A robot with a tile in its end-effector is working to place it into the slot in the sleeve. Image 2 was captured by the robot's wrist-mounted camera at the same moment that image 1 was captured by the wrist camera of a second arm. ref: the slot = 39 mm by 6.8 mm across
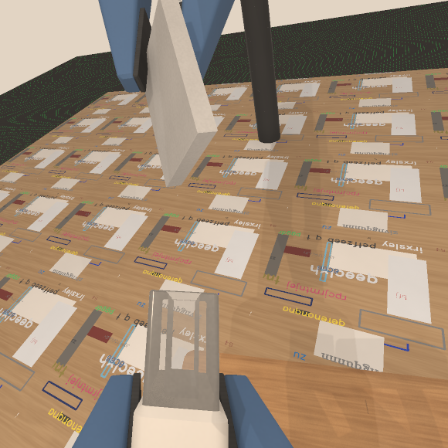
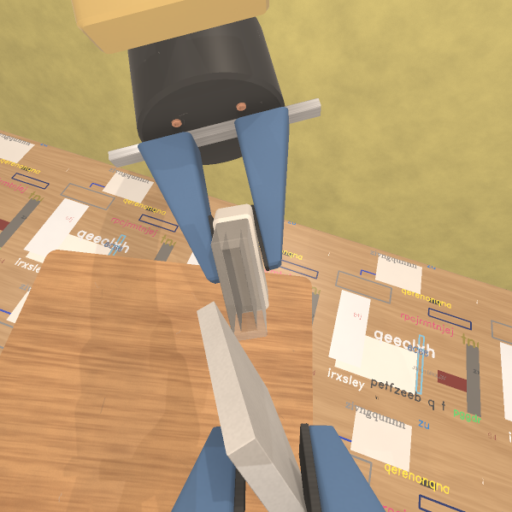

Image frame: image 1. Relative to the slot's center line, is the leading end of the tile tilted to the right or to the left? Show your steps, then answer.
Leading end at (188, 163)
30 mm back along its center line: (167, 83)
If it were straight, that would be at (190, 82)
The difference has a component of 22.7 px to the left
At about 2.97 px/mm, that's 22.7 / 2.97 = 7.6 mm
Its back end leans asin(7.6 / 30) = 15° that way, so its leading end points to the right
=> Right

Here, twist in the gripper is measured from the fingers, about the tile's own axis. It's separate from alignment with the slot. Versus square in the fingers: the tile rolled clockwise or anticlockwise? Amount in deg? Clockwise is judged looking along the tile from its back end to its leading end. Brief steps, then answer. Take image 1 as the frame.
Across its leading end, its midline runs from (179, 164) to (196, 162)
Square in the fingers, that would run from (179, 166) to (197, 160)
So it's rolled about 26° anticlockwise
=> Anticlockwise, 26 degrees

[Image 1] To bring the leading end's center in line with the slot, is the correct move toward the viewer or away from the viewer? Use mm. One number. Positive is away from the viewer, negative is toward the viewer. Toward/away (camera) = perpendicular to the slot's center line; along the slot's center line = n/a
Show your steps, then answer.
Image 1: leading end at (188, 163), slot at (184, 296)
Image 2: leading end at (234, 351), slot at (240, 292)
Let g be the gap along the axis, d the offset away from image 1's camera, and s the offset to the right in image 1
s ≈ 0.1 mm
In image 1 it looks 38.1 mm out along the axis: 1.0 g - 0.05 d = 38.1
In image 2 it looks 17.9 mm out along the axis: 0.53 g + 0.82 d + 0.21 s = 17.9
Solving: g = 38.0 mm, d = -2.7 mm
=> 2.7

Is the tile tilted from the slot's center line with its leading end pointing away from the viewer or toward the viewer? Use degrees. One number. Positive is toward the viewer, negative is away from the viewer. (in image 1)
-1

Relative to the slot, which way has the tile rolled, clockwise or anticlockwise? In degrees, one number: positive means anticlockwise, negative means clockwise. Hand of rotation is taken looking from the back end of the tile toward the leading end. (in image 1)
15

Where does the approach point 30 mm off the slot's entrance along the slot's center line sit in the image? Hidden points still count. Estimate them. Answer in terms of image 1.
(187, 191)

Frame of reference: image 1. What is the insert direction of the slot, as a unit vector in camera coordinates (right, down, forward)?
[-0.05, 0.92, -0.38]

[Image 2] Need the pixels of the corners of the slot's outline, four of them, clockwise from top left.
(222, 250), (239, 247), (256, 330), (241, 333)

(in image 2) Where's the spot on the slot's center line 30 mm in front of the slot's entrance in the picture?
(237, 341)

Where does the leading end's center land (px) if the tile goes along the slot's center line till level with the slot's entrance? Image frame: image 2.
(238, 286)

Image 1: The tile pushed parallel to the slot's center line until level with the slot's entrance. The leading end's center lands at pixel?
(184, 296)
